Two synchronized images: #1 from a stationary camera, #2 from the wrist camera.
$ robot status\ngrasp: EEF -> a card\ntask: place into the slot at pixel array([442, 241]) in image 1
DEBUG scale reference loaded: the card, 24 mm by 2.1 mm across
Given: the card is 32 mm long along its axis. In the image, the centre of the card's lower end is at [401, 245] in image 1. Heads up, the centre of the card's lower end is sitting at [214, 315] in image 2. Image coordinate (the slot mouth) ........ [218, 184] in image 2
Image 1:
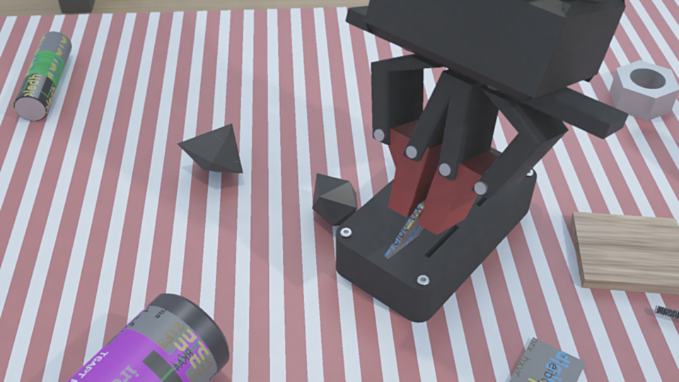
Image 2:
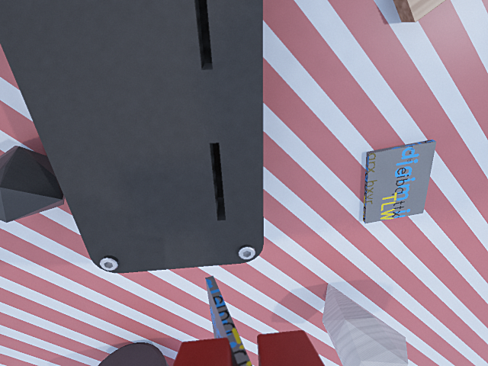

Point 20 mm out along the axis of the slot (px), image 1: [446, 210]

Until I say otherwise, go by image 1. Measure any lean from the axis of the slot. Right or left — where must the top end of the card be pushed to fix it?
It must be pushed to the left.

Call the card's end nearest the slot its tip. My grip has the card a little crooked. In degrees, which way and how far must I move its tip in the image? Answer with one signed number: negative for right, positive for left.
-21°
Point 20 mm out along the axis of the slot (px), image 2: [217, 231]
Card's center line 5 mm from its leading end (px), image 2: [219, 329]
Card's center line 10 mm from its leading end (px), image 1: [412, 230]

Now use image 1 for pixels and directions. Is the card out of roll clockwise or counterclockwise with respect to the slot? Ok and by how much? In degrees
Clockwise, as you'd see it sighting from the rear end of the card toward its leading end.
0°
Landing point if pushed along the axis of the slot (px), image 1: [398, 275]
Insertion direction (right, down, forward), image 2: [-0.07, -0.49, 0.87]
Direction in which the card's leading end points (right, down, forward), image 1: [-0.38, 0.67, 0.64]

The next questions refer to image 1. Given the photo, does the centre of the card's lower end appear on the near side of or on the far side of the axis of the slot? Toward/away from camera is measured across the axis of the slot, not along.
Near side
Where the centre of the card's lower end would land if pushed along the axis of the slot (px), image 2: [215, 261]
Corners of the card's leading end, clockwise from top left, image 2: [204, 277], [213, 275], [223, 350], [216, 353]

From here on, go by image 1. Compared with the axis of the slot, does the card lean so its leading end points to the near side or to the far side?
Near side

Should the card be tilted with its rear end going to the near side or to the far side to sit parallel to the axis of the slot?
Near side
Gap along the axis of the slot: 19.3 mm

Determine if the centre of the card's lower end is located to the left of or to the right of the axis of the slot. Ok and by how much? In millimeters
17.0 mm left

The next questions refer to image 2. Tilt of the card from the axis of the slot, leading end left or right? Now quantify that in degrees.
14° left

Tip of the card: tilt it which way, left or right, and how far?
14° to the right

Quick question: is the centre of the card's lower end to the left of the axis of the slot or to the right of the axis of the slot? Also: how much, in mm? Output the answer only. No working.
0.2 mm left

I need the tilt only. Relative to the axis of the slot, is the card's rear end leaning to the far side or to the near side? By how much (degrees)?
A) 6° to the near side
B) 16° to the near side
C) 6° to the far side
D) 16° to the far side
B

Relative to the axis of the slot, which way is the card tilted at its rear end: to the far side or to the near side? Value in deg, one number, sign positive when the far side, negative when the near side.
-16
